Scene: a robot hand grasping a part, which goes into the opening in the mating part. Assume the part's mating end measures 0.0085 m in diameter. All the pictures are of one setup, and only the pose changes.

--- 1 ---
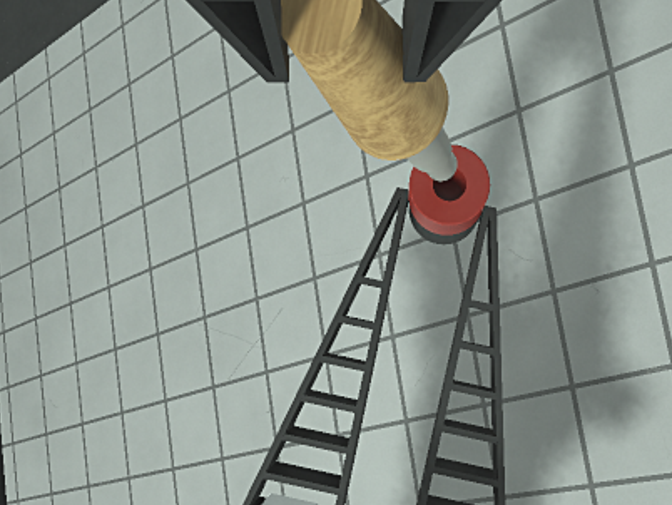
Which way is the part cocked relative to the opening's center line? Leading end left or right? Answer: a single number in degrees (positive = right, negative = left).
+14

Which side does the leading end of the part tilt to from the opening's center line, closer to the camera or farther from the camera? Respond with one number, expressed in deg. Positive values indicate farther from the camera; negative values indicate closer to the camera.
+3

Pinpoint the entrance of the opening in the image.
(449, 184)

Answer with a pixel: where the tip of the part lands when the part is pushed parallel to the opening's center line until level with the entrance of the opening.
(439, 179)

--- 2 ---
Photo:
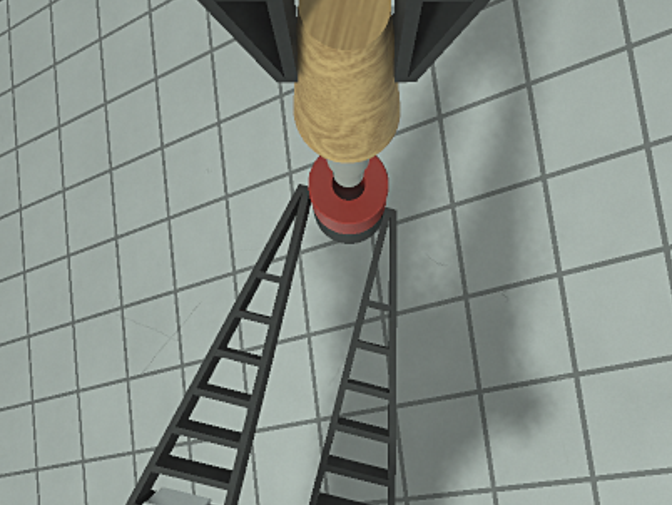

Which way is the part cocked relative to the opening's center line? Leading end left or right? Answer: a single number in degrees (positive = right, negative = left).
0

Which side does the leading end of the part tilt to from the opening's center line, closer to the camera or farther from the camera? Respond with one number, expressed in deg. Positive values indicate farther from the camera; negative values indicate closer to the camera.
0

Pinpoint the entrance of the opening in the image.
(348, 183)

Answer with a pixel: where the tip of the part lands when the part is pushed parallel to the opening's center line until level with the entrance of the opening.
(348, 183)

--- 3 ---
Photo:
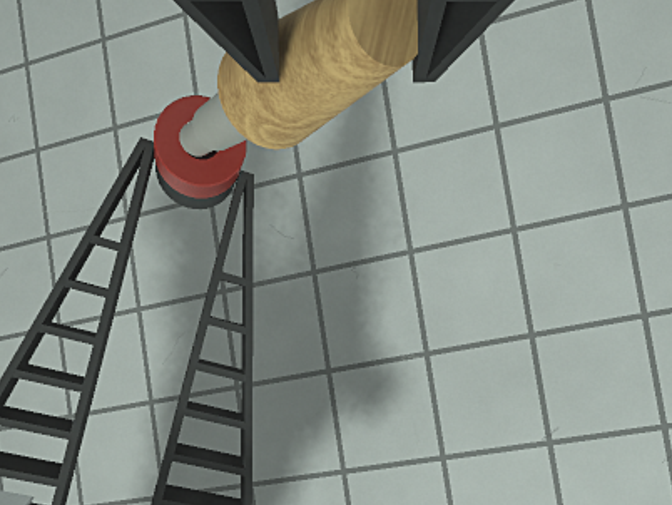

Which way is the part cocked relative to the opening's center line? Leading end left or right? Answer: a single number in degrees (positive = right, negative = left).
-17

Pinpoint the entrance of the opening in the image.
(201, 140)

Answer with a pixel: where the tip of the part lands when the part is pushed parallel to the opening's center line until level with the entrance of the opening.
(195, 141)

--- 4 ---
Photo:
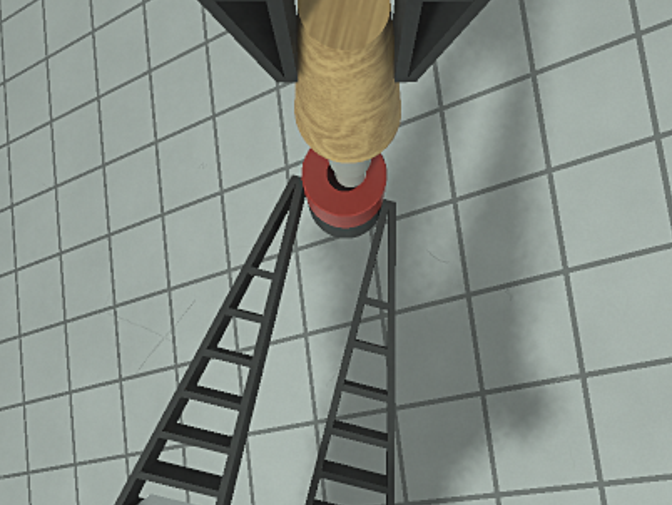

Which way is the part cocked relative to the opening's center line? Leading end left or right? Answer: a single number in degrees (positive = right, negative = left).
0

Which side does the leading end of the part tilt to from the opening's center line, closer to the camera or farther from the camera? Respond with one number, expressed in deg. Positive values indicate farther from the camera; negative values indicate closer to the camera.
0

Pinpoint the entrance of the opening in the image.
(344, 173)

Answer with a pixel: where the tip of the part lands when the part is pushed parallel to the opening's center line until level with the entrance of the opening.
(350, 172)

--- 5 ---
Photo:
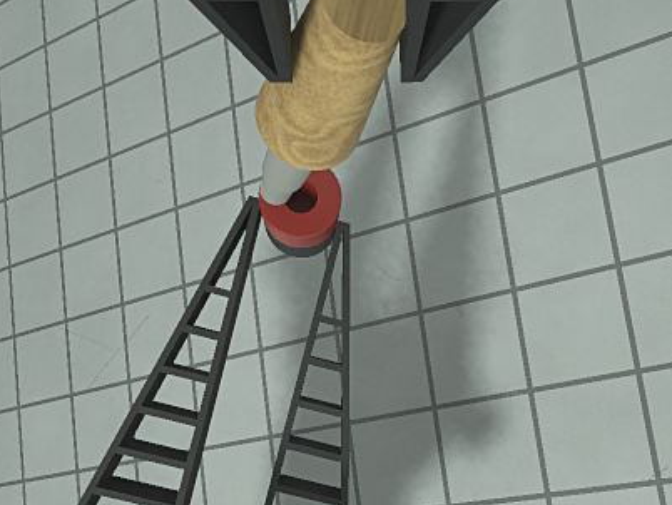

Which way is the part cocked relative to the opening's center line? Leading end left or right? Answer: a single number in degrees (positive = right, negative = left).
-12

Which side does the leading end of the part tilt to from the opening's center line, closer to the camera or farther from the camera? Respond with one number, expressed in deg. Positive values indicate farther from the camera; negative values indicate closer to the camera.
-2

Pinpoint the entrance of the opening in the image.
(300, 196)

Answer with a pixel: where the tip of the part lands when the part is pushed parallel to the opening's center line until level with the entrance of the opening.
(276, 199)

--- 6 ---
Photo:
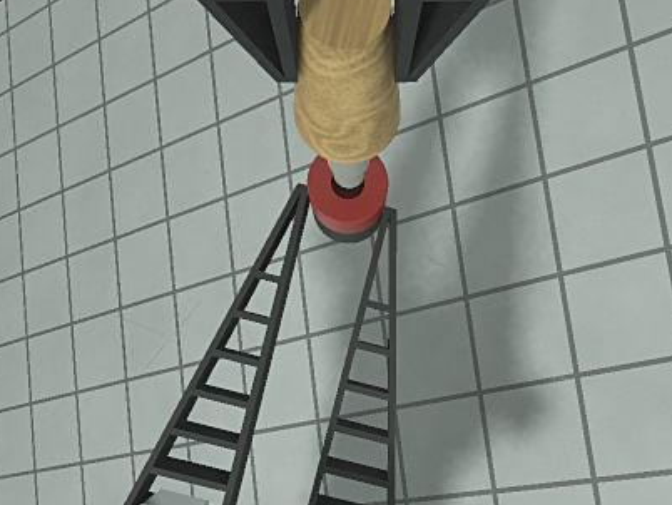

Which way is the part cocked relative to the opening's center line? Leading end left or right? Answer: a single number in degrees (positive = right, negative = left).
0

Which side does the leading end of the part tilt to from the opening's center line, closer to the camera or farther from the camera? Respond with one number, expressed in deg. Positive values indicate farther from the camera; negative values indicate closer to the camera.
0

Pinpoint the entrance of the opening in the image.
(347, 182)

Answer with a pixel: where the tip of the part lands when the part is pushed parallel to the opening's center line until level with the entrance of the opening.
(349, 182)

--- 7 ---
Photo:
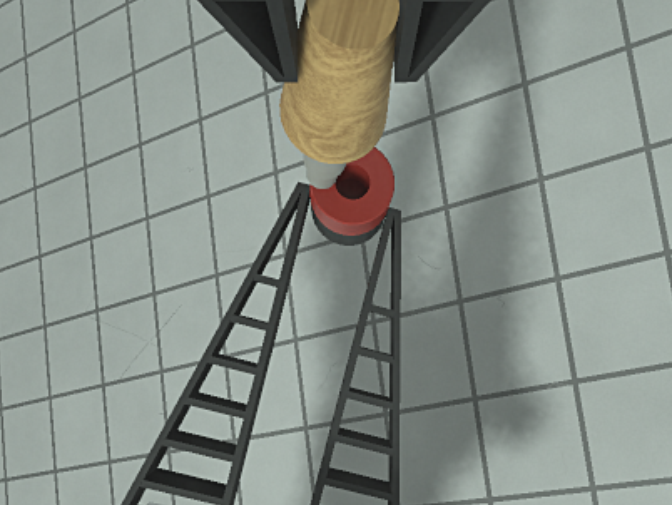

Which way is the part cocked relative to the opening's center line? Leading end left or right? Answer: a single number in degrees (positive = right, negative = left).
-3

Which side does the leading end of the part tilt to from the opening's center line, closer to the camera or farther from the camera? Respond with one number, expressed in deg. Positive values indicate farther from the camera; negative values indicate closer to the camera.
-1

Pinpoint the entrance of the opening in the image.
(352, 182)

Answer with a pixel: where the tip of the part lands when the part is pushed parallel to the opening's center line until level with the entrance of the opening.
(322, 174)
